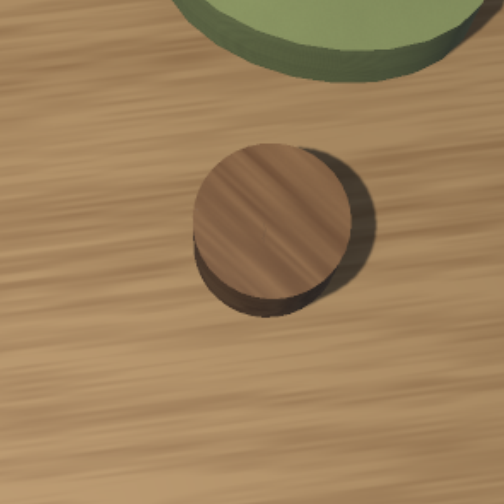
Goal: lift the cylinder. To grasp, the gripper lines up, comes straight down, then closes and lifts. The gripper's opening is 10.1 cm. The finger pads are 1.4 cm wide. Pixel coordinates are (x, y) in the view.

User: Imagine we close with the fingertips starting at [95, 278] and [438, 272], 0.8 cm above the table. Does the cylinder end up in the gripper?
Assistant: Yes.
